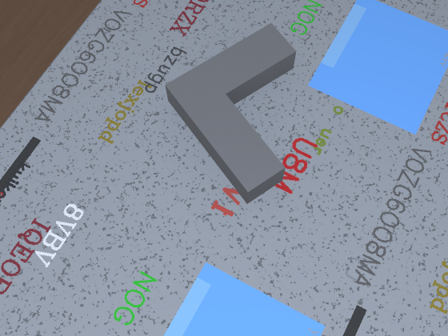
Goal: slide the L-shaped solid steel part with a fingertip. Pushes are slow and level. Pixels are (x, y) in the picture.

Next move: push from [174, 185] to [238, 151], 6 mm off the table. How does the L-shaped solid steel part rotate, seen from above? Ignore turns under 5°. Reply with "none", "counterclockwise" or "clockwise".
counterclockwise
